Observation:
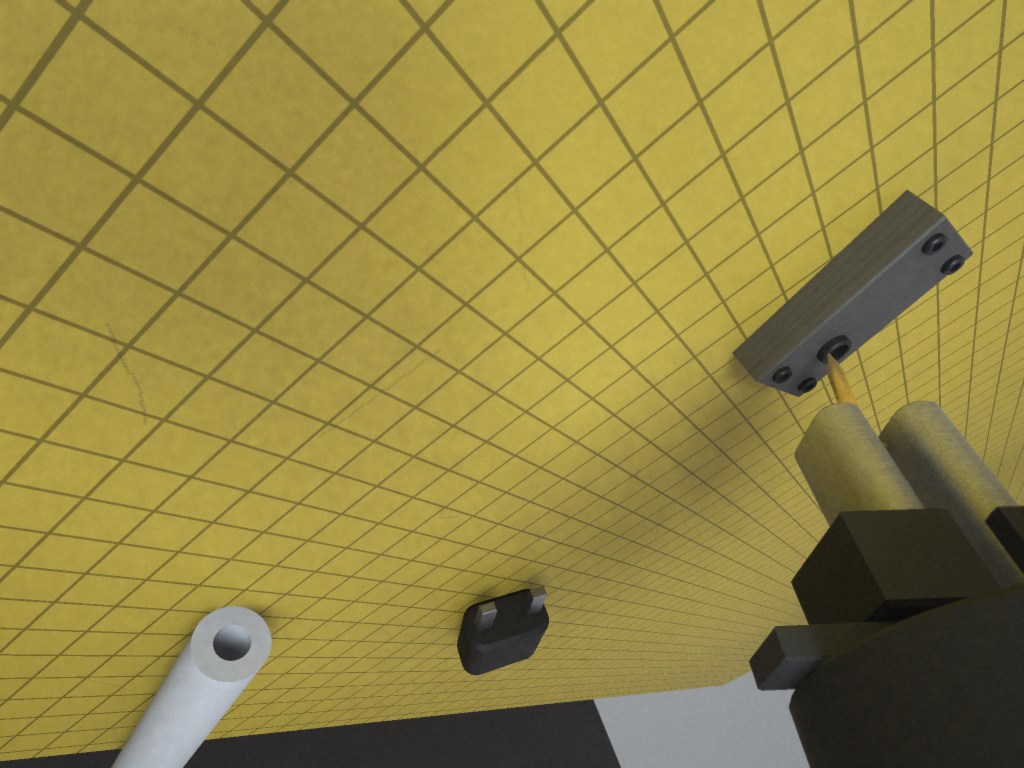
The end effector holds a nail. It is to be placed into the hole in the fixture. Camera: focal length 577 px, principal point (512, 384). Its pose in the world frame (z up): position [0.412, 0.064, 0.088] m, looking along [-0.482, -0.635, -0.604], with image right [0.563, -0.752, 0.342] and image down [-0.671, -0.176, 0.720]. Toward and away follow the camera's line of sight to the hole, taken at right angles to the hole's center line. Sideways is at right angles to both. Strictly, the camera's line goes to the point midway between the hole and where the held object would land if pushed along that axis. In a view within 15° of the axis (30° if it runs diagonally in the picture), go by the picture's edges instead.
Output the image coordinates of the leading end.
(828, 353)
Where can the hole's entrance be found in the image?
(837, 353)
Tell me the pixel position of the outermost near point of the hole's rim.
(834, 349)
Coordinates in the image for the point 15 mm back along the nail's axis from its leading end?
(846, 400)
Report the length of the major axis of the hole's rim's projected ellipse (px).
26 px
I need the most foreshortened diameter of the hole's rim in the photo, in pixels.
10 px
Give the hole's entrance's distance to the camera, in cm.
18.6 cm
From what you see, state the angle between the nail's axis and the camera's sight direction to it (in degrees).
60°
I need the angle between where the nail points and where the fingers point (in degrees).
14°
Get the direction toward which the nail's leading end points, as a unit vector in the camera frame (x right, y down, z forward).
[-0.02, -0.84, 0.54]
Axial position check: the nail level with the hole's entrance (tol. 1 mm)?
yes
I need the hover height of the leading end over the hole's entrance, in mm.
0 mm
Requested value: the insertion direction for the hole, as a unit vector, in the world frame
[0.00, 0.00, -1.00]
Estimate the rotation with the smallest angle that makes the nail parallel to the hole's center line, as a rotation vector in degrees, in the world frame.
[10, 17, 0]
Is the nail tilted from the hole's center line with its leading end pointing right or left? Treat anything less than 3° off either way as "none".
right
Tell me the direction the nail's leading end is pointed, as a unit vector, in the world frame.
[0.30, -0.18, -0.94]
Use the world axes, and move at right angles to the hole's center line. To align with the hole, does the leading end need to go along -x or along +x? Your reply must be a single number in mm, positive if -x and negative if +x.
-1
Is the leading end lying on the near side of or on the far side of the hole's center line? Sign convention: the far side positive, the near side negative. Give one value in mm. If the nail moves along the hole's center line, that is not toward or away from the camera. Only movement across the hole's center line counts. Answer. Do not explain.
-4
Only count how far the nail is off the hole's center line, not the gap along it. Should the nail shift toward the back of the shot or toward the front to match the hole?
Toward the back
